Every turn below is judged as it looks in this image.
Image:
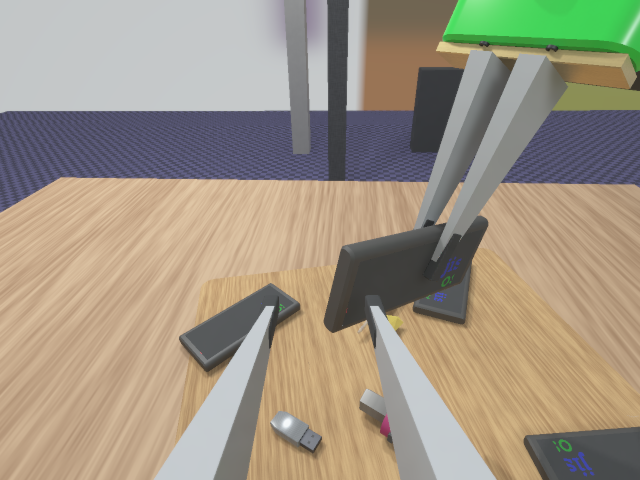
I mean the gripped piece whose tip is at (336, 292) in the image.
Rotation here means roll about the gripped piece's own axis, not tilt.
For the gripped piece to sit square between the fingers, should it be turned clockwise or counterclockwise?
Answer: Counterclockwise
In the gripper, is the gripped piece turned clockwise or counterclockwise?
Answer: Clockwise
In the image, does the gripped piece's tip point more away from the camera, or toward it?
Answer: Toward
